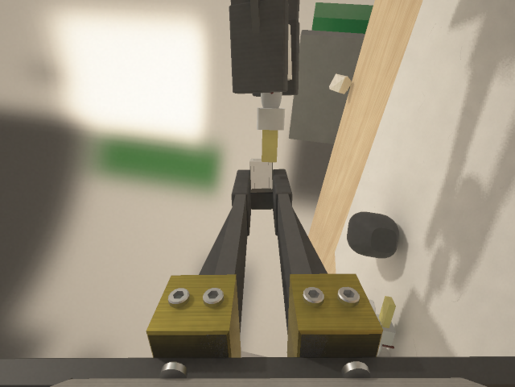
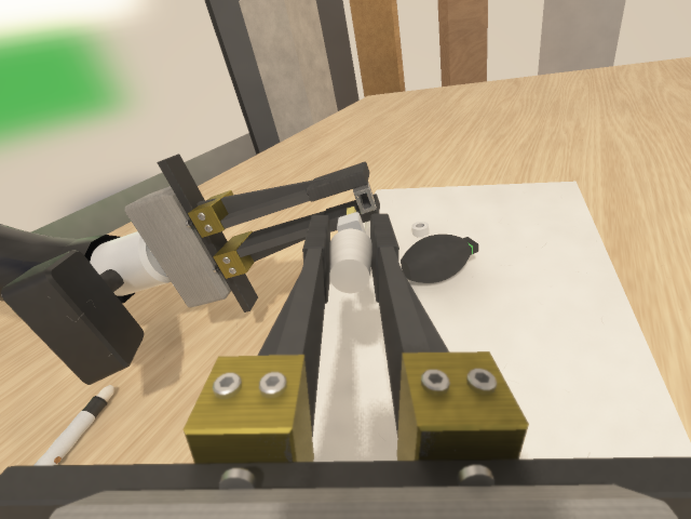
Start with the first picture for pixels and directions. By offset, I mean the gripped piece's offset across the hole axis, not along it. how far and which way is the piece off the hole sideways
4 mm right

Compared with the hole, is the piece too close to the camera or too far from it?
Too close

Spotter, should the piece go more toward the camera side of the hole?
No

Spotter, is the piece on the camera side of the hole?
Yes

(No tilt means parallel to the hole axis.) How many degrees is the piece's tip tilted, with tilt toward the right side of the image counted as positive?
-2°

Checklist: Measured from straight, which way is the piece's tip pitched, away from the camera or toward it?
The tip is pitched 3° away from the camera.

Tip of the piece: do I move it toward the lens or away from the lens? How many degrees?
Toward the lens, 3°
